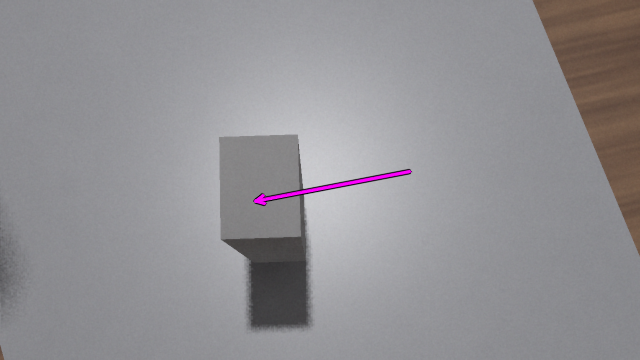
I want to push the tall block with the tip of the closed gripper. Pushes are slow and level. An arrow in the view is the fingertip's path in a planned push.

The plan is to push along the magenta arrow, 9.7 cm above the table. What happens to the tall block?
It starts to tip over.
